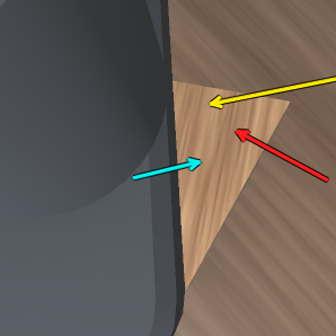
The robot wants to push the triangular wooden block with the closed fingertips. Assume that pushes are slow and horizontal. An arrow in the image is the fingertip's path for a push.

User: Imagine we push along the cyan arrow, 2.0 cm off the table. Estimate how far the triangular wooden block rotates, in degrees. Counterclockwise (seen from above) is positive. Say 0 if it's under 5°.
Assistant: 0
